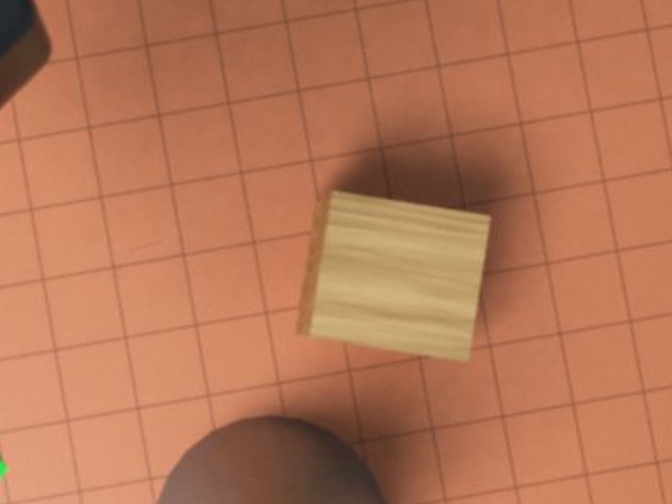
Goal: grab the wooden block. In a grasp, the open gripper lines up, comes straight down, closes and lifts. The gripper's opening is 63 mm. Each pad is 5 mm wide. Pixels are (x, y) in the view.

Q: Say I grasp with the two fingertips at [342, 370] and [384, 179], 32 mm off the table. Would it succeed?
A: Yes.
